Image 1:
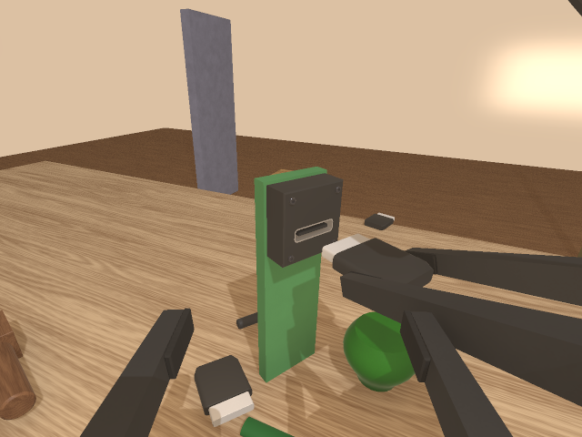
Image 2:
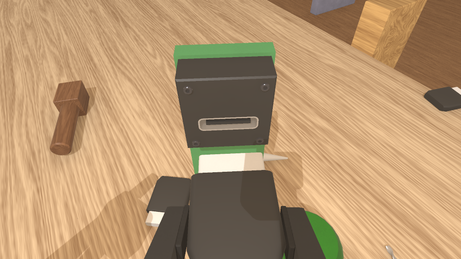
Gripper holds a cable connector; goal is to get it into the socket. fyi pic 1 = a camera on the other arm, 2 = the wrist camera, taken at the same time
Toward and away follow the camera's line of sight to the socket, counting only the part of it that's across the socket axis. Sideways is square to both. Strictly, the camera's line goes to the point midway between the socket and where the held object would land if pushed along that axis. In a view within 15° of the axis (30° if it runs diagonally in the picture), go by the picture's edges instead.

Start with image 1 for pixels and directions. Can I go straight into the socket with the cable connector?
Yes. It's lined up and straight, so slide it straight in.
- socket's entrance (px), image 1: (314, 230)
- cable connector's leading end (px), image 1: (340, 244)
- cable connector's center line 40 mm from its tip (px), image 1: (397, 275)
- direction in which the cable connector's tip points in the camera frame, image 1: [-0.61, -0.33, 0.72]
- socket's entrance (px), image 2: (228, 123)
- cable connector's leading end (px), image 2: (230, 157)
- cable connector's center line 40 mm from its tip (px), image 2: (235, 239)
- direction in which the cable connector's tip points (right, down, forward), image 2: [-0.05, -0.72, 0.70]
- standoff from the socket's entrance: 24 mm
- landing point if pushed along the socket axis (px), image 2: (228, 123)
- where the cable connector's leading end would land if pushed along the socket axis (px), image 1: (314, 230)
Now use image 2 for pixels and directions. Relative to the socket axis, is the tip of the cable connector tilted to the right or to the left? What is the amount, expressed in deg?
0.0°
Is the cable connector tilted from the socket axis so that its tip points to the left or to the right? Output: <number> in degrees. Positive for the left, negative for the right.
0.0
